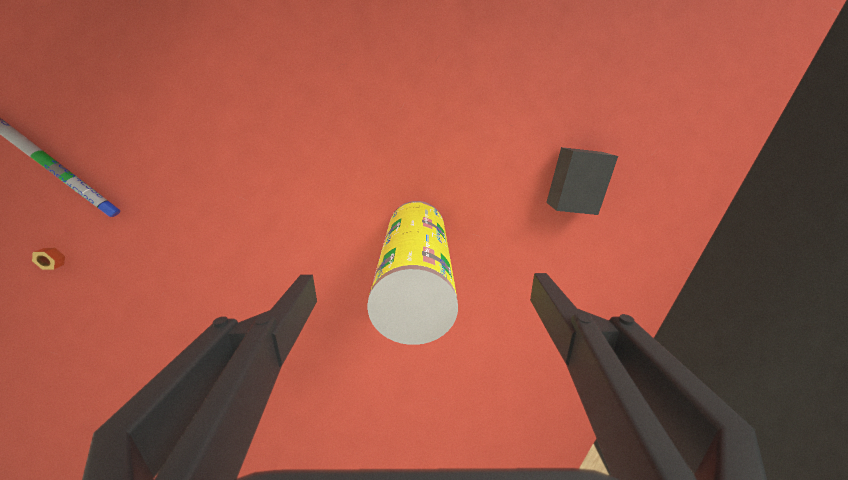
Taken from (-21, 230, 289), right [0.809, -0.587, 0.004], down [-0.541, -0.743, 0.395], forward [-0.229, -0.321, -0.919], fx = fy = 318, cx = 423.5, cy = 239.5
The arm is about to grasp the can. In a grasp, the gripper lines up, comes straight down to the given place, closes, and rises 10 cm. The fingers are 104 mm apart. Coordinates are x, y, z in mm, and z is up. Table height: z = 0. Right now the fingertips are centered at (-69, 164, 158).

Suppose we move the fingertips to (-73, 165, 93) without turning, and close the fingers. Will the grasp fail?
Yes

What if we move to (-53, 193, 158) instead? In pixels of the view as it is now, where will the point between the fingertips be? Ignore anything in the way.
(413, 224)

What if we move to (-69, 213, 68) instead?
(381, 168)
